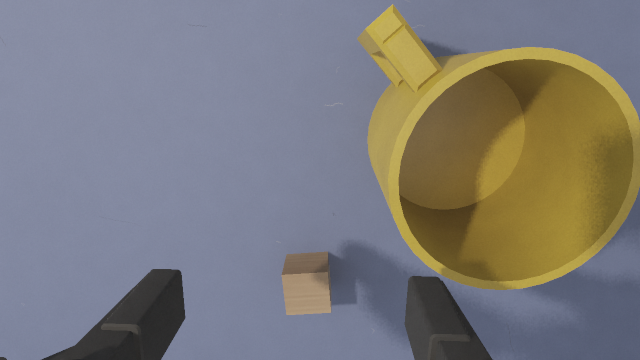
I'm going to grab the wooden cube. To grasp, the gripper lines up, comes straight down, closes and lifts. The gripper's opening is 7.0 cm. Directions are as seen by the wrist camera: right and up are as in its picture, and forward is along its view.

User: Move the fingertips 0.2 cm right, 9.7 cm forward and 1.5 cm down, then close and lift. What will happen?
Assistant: It's held firmly, and lifts cleanly.
